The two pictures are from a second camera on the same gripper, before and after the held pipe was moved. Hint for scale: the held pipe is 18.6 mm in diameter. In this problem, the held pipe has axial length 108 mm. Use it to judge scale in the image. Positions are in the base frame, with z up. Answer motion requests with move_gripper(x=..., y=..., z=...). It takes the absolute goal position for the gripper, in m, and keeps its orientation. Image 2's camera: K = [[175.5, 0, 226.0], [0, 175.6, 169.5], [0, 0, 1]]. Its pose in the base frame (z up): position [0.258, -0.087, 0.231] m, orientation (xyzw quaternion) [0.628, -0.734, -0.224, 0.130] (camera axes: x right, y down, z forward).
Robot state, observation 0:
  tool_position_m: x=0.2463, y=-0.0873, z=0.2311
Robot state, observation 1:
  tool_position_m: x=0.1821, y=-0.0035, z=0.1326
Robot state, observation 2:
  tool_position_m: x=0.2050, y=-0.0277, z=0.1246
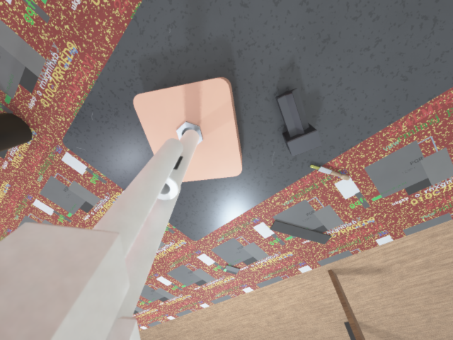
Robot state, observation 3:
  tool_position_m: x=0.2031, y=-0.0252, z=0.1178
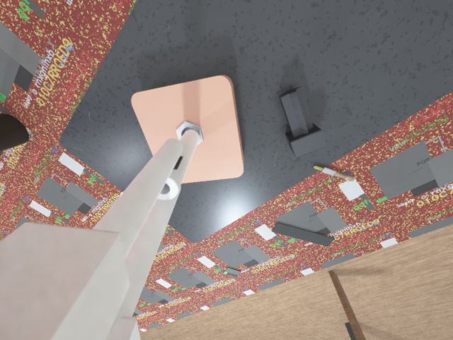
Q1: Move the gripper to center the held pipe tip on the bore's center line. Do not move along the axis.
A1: move_gripper(x=0.2046, y=-0.0220, z=0.1178)
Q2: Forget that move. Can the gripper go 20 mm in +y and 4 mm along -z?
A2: move_gripper(x=0.2031, y=-0.0052, z=0.1138)
